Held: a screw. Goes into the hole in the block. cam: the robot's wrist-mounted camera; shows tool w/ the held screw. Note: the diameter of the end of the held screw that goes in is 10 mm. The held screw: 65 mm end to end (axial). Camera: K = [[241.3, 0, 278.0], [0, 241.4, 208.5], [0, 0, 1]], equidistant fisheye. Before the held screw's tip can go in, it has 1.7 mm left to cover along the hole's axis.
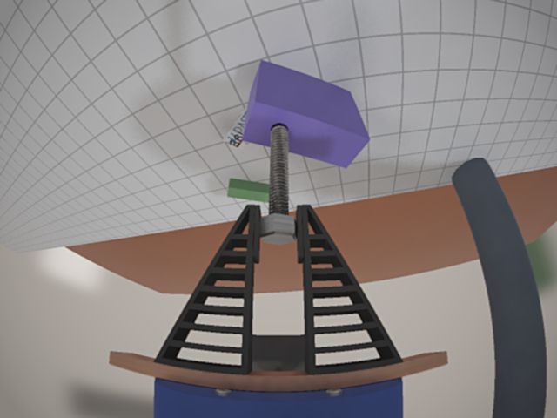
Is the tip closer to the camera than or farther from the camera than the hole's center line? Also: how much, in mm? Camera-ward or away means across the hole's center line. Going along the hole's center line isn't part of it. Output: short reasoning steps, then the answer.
Tip at [279, 131], hole at [279, 129]
Gap along the axis ≈ 1.7 mm
Pushed straight in, it lands at [279, 129]
Its miss has a component of 0.1 px closer to the camera
Scale that way ≈ 1.31 px/mm
Offset = 0.1 / 1.31 = 0.1 mm
Answer: closer, 0.1 mm

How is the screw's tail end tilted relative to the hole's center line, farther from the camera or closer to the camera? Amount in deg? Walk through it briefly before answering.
If it were straight, the screw would be seen about 39° from end-on
It's seen about 46° from end-on
Its tail end leans 46 - 39 = 7° farther from the camera, so its tip points closer to the camera
Answer: farther, 7°

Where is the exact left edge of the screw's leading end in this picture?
[271, 131]

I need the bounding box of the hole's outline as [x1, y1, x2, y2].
[270, 122, 288, 136]

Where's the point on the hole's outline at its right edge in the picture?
[288, 129]

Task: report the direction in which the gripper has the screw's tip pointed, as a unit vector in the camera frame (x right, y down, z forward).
[0.01, -0.90, 0.43]

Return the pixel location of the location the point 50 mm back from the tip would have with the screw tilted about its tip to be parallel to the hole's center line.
[279, 203]

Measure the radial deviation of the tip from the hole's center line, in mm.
0.1 mm

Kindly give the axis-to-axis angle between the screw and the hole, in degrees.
7°
